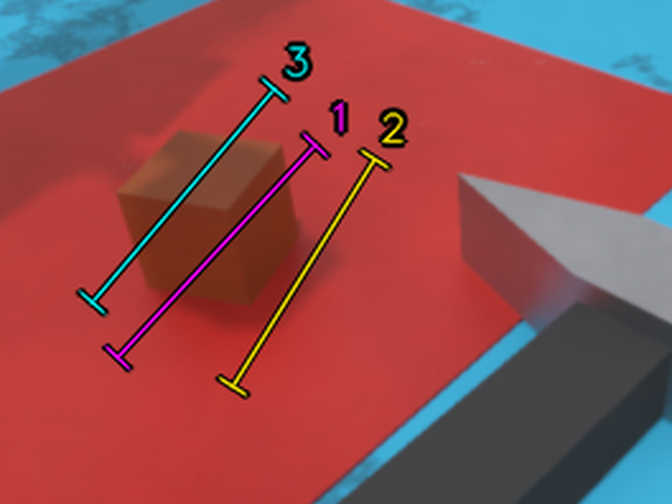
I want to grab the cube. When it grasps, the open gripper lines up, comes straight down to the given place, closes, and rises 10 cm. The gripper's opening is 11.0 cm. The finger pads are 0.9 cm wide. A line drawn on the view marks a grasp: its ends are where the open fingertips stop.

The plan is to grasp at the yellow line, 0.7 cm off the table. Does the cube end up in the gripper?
No
